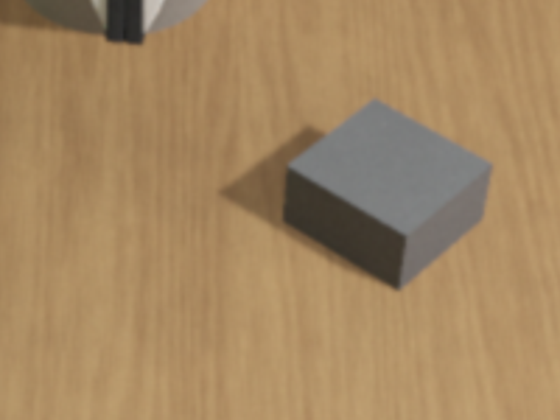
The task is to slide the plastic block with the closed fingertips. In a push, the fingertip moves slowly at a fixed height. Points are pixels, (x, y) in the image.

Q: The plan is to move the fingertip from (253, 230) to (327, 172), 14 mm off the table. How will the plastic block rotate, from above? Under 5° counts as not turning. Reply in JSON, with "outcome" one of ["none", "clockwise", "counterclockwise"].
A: {"outcome": "clockwise"}
